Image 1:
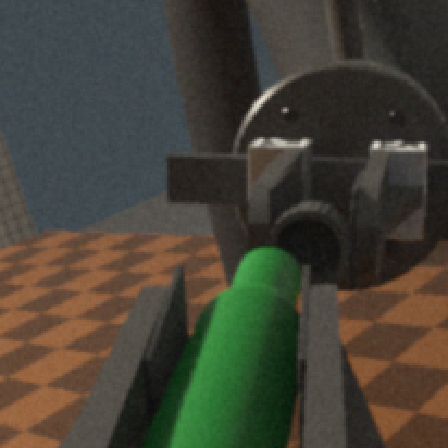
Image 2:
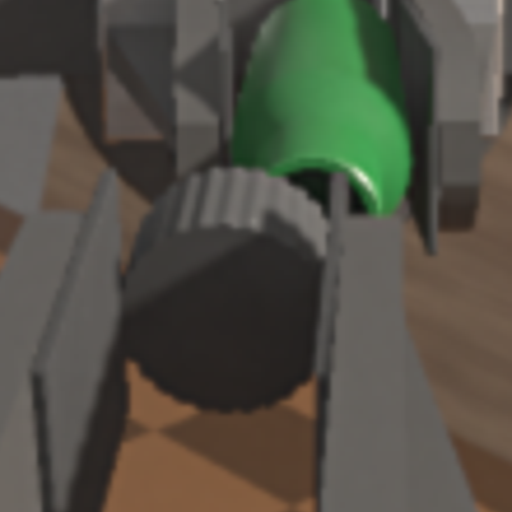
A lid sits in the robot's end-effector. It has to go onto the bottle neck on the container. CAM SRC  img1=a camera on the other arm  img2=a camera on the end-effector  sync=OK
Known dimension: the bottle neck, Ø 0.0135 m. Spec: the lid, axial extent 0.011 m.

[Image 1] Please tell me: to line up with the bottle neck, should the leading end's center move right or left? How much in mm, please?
left, 6 mm
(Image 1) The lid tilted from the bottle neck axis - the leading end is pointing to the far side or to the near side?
near side
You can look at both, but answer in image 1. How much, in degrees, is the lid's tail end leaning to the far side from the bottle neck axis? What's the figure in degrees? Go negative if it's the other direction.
10
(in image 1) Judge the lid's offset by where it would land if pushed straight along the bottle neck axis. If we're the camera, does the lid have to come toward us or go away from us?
away from us
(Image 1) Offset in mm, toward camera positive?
2 mm
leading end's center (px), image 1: (307, 251)
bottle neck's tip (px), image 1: (270, 277)
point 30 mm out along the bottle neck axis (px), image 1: (286, 222)
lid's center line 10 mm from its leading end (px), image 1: (312, 241)
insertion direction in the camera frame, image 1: [-0.07, 0.43, -0.90]
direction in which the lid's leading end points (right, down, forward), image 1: [-0.10, 0.26, -0.96]
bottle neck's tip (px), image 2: (312, 223)
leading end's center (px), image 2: (236, 260)
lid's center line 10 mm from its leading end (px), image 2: (226, 314)
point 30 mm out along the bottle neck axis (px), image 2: (303, 323)
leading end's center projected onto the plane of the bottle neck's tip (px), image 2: (245, 220)
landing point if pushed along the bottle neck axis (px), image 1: (301, 277)
